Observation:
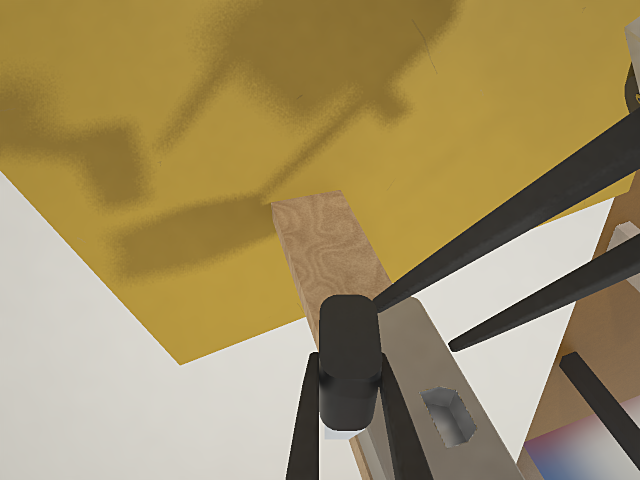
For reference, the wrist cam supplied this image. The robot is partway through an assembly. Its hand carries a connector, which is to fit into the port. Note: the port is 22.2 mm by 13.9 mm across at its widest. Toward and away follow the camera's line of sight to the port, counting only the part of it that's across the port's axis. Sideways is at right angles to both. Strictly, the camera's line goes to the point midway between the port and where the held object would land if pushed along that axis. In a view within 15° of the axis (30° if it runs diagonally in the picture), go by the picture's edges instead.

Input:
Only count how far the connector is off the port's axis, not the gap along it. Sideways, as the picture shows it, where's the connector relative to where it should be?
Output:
Too far left

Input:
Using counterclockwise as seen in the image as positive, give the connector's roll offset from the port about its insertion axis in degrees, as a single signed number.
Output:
-17

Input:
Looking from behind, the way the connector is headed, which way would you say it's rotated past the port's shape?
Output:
Clockwise.

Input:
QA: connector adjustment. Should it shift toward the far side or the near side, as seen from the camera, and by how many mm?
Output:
Far side, 17.4 mm

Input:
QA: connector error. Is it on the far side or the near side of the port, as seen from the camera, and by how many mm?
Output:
Near side, 17.4 mm
